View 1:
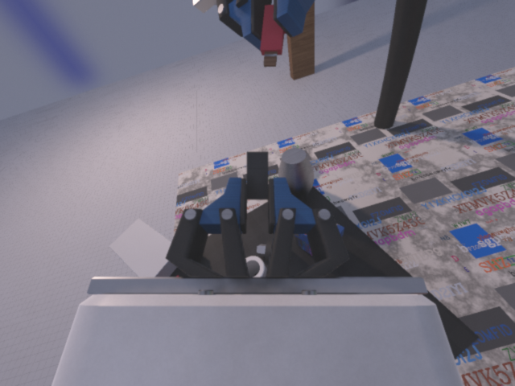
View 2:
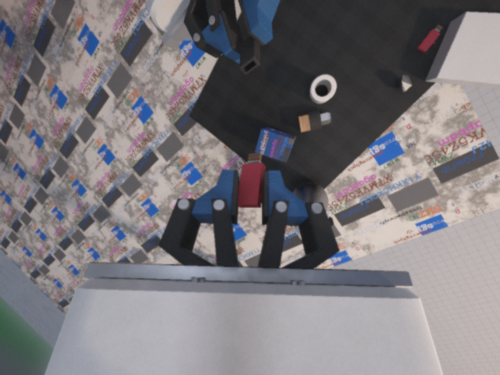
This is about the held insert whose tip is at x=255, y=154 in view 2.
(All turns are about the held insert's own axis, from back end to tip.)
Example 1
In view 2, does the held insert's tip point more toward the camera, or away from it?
Away
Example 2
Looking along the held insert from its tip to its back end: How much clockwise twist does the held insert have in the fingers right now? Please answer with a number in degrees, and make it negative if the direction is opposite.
25
